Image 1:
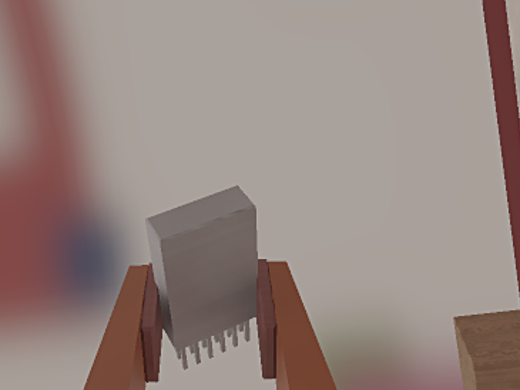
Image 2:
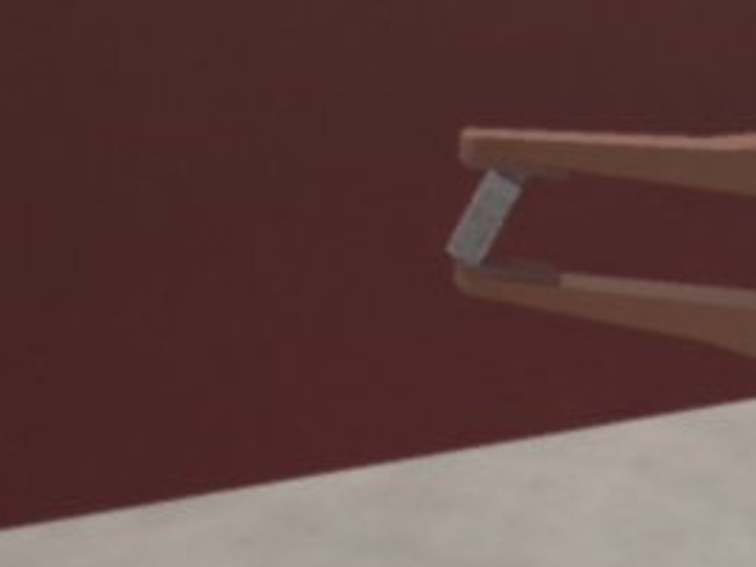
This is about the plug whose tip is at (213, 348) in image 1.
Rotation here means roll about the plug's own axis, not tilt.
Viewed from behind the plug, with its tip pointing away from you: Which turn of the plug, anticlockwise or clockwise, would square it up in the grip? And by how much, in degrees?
25° clockwise

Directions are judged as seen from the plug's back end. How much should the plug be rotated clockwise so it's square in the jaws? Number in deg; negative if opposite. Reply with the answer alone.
+25

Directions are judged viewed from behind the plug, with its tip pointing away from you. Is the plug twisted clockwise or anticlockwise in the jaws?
anticlockwise

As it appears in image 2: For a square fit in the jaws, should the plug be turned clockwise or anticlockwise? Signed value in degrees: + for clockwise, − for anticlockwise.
-25
